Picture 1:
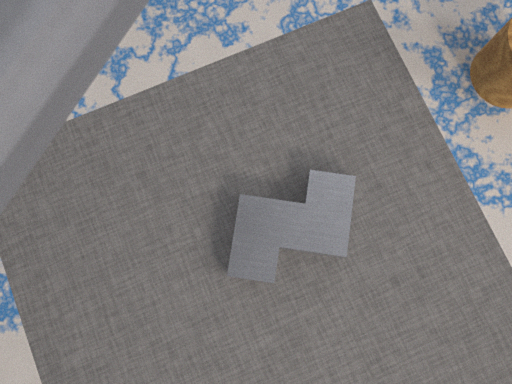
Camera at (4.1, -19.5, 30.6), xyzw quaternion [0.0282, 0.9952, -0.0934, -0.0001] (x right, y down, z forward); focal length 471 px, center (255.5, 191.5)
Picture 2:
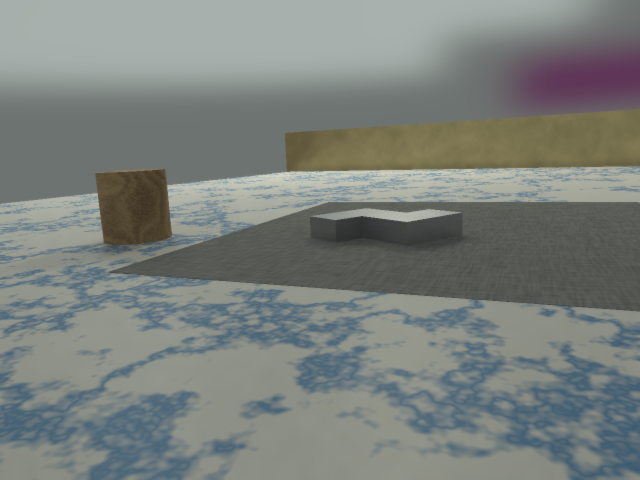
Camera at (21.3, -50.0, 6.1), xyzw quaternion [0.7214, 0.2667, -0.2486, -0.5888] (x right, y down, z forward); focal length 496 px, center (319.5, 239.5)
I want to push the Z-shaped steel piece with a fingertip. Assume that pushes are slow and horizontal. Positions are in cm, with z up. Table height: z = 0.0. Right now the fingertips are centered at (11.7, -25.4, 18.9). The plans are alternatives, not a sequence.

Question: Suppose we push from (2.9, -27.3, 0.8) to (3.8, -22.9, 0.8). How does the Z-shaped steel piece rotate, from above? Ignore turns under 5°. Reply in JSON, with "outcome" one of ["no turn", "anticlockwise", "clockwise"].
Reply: {"outcome": "anticlockwise"}

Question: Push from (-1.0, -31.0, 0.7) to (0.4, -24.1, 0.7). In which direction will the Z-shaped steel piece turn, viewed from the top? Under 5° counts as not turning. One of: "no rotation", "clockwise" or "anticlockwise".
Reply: clockwise

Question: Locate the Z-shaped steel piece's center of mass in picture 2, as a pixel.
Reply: (384, 225)

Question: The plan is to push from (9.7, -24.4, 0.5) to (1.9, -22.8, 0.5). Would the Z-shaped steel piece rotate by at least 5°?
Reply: No

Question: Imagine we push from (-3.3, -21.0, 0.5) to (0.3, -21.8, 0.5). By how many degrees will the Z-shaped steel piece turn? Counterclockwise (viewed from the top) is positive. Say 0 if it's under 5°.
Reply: -10

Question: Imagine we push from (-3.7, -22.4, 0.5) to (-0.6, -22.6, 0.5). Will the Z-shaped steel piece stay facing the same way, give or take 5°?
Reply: Yes.

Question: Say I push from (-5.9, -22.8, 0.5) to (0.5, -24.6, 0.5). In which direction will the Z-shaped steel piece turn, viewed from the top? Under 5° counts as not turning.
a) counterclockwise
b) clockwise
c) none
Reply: a

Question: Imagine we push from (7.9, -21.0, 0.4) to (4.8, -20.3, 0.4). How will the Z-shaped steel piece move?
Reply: It slides, and turns counterclockwise by about 15° (seen from above).

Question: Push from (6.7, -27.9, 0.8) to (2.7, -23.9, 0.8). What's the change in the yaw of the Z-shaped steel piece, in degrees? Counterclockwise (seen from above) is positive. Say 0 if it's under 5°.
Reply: 13
